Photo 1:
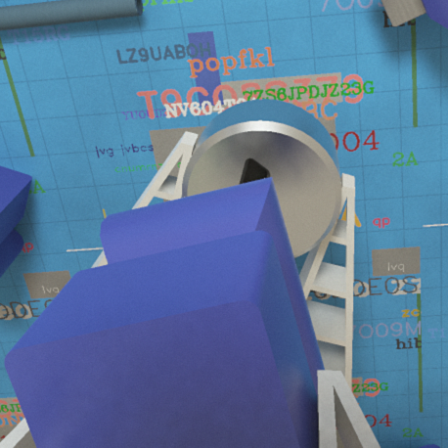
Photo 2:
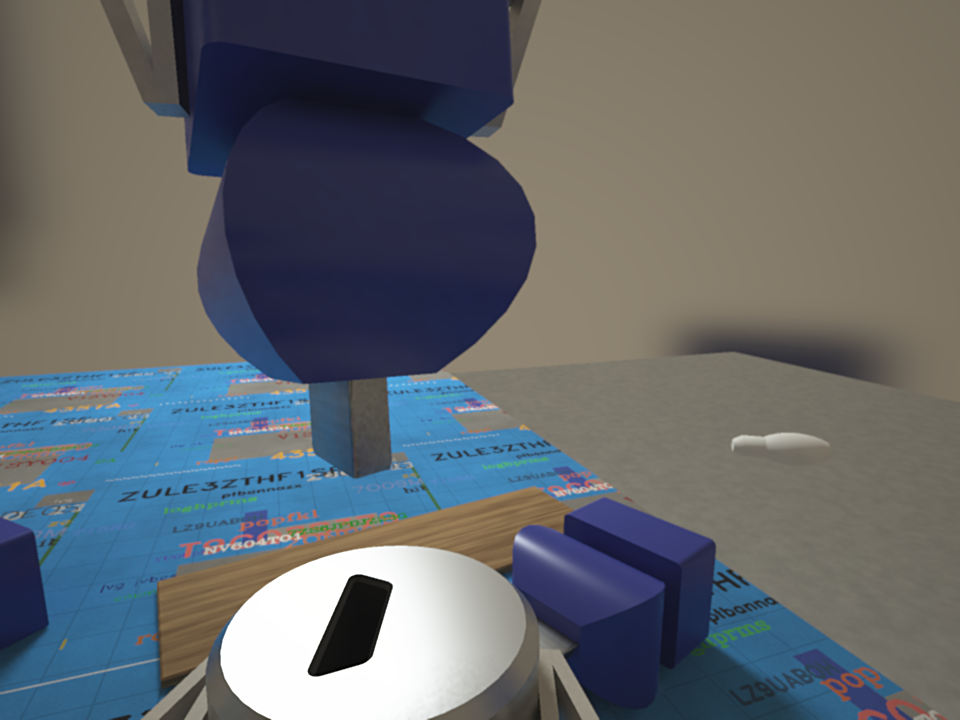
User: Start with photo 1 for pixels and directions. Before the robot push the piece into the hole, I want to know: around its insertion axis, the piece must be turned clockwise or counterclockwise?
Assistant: Clockwise
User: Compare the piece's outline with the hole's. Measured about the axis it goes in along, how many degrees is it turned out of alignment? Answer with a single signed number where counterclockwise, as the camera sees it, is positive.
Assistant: +30 degrees
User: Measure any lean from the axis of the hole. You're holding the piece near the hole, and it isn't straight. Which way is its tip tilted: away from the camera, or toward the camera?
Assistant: away
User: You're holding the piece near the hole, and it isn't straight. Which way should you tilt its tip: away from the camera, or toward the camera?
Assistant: toward
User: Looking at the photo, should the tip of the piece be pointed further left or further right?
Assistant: It should be pointed further left.
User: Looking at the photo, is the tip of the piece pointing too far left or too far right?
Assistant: It's pointing too far right.
